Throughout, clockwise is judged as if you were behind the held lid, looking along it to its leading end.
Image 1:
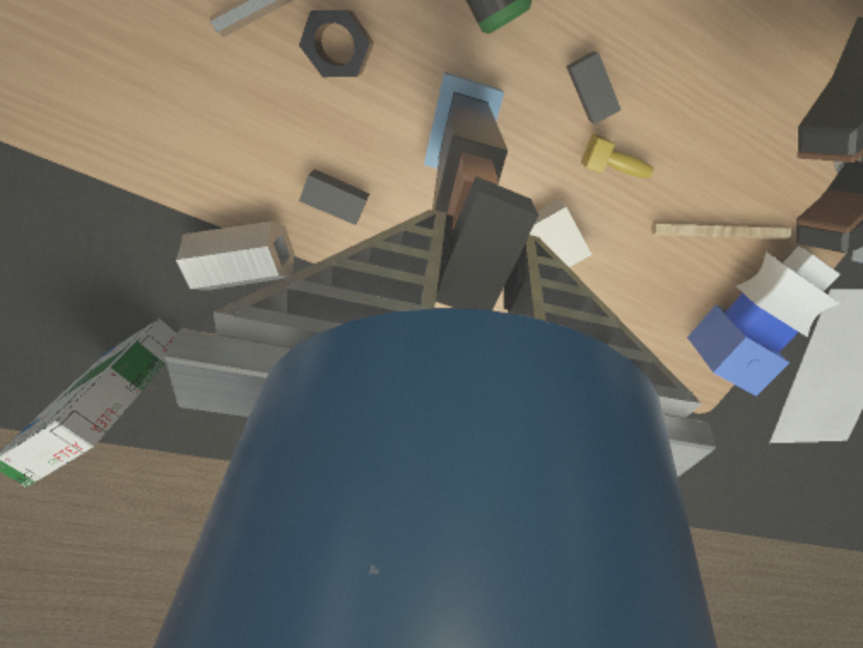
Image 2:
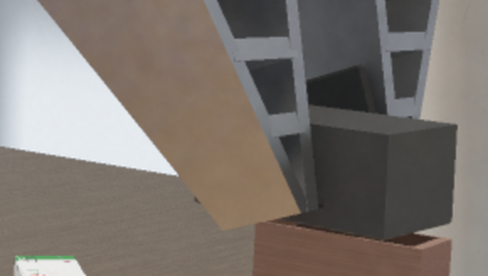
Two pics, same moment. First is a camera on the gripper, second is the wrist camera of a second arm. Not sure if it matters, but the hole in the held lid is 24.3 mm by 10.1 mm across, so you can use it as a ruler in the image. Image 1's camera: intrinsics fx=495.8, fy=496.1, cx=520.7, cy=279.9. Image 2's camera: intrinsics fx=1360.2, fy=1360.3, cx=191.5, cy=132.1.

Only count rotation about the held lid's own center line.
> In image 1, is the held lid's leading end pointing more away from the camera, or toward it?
away

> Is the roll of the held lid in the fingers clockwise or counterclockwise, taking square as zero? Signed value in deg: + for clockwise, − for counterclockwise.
7
